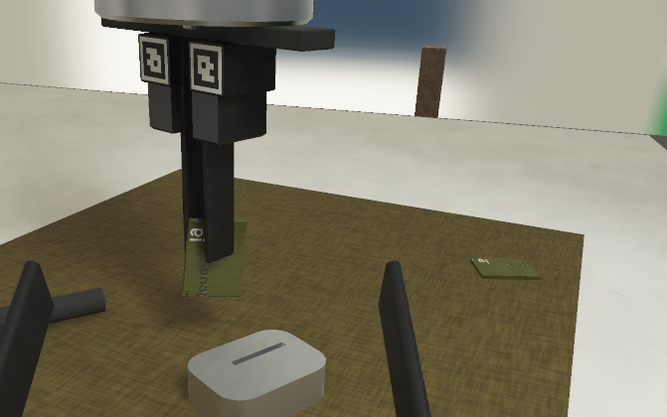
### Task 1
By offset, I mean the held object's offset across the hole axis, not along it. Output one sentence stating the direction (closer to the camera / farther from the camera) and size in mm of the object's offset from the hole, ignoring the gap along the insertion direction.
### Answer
The object is 29.7 mm farther from the camera.
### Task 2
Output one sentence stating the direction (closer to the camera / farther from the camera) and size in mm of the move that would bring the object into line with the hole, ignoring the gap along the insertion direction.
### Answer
Move it 29.7 mm closer to the camera.
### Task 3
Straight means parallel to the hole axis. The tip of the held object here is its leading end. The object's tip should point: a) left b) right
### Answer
b
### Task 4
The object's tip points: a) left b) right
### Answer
a
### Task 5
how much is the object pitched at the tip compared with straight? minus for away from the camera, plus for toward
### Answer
+10°
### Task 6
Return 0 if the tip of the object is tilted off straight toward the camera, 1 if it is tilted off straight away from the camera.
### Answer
0
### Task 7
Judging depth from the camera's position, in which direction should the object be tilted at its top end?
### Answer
Toward the camera's position
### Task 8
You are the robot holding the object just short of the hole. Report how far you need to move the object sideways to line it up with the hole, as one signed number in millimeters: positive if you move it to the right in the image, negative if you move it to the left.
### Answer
+19.1 mm
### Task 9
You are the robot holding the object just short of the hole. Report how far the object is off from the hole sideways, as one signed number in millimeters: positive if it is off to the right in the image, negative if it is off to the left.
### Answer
-19.1 mm
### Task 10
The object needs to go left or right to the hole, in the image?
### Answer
Right
